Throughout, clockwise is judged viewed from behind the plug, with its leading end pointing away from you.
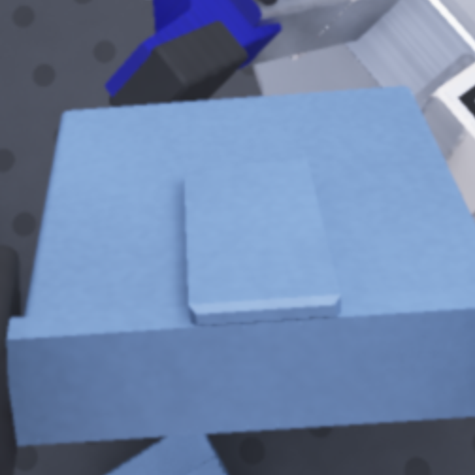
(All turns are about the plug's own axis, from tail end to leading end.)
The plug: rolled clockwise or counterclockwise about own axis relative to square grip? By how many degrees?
5 degrees counterclockwise
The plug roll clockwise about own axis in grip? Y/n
no
